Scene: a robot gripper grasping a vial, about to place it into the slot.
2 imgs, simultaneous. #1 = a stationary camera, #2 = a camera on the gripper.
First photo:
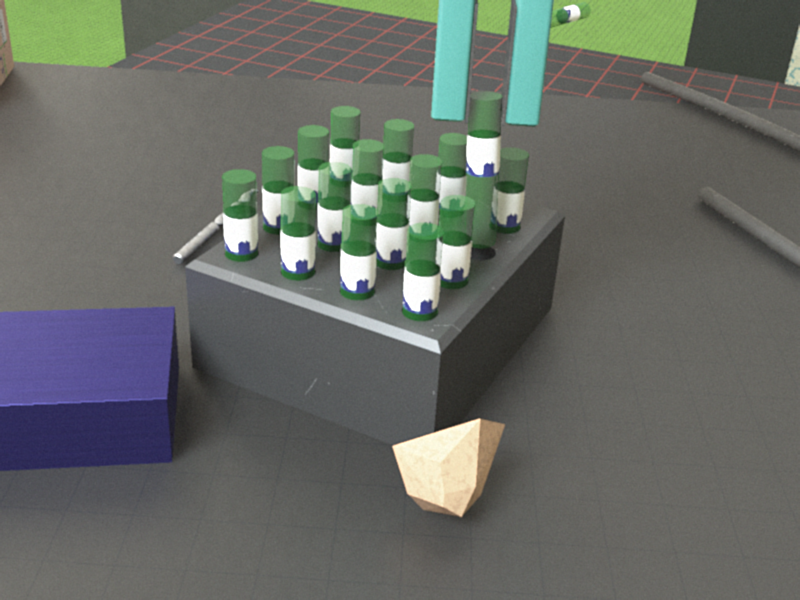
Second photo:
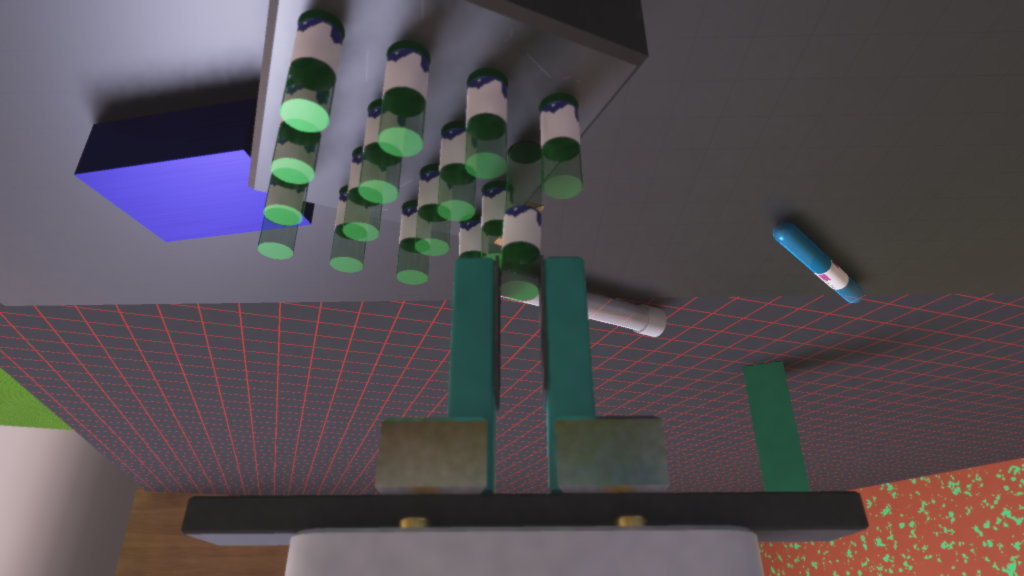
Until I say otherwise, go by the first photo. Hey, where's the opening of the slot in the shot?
(479, 252)
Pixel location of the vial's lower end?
(480, 242)
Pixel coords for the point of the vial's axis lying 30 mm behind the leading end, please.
(484, 134)
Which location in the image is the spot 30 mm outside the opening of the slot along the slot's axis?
(490, 147)
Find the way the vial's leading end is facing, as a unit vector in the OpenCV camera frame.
[0.00, 0.90, 0.44]
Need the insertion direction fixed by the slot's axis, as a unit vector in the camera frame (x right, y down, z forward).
[-0.05, 0.85, 0.53]
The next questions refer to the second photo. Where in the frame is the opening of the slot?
(525, 152)
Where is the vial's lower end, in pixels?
(526, 153)
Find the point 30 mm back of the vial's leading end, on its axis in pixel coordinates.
(520, 253)
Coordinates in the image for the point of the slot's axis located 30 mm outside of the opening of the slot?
(527, 258)
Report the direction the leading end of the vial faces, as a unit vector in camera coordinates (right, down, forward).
[0.05, -0.84, 0.53]
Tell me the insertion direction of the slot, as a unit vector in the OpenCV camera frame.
[0.00, -0.89, 0.45]
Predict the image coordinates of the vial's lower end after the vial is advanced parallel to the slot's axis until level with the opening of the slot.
(526, 147)
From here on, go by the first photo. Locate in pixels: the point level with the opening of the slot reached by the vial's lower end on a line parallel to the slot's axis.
(479, 248)
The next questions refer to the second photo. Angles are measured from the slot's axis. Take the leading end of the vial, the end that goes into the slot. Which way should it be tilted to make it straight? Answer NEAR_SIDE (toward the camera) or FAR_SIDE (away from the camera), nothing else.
NEAR_SIDE
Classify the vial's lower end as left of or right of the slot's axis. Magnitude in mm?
0 mm
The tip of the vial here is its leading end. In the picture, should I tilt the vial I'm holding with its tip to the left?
Yes
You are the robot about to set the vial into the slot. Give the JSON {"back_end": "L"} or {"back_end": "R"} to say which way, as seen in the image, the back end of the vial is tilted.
{"back_end": "L"}
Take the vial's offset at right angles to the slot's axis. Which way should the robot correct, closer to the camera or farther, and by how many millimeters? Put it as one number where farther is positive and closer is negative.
+2 mm
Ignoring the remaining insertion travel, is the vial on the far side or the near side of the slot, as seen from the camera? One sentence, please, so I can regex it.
It is on the near side.
